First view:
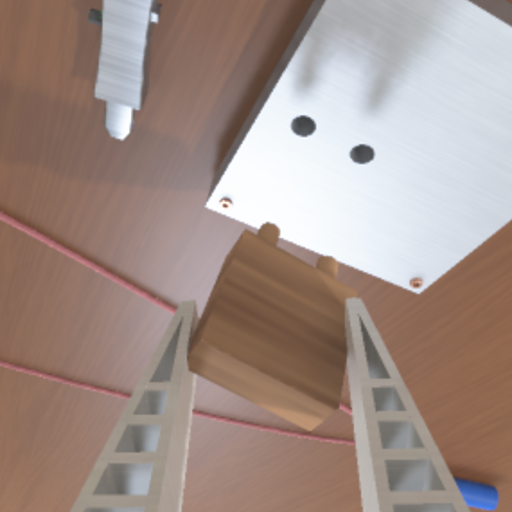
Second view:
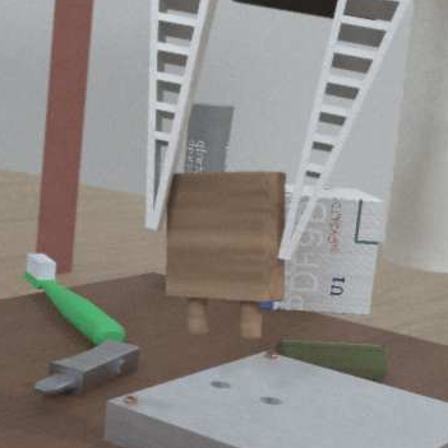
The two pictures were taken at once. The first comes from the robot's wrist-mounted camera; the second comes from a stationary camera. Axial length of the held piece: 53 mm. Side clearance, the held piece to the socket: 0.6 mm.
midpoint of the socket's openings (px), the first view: (333, 140)
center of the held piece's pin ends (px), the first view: (299, 246)
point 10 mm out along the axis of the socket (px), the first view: (331, 162)
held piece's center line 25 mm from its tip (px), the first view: (282, 304)
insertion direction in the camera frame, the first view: [0.10, -0.78, 0.62]
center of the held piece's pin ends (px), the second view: (223, 335)
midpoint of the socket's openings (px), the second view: (245, 392)
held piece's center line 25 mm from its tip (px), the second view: (224, 259)
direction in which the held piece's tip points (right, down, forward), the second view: [-0.01, 1.00, 0.01]
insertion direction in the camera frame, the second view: [-0.08, 0.98, 0.17]
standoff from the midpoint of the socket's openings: 24.5 mm
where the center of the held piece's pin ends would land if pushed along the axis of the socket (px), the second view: (215, 407)
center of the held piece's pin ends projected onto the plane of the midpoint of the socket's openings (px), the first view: (305, 189)

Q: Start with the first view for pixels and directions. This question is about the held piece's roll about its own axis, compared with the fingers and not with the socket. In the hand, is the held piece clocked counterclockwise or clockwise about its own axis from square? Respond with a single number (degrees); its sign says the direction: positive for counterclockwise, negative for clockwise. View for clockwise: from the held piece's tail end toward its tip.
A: -30

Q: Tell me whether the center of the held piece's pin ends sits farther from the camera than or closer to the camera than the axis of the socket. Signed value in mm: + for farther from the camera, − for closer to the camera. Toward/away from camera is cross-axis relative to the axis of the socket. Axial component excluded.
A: 20.8

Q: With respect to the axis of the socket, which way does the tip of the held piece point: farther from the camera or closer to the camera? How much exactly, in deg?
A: 8 degrees farther

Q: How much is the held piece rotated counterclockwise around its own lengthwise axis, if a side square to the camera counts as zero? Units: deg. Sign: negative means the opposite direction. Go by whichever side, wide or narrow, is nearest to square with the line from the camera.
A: -18

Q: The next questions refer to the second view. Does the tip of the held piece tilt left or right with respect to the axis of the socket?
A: right

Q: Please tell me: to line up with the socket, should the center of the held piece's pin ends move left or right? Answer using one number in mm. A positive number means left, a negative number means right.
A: -9.2

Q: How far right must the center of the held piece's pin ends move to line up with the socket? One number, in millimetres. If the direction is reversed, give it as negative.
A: 9.2
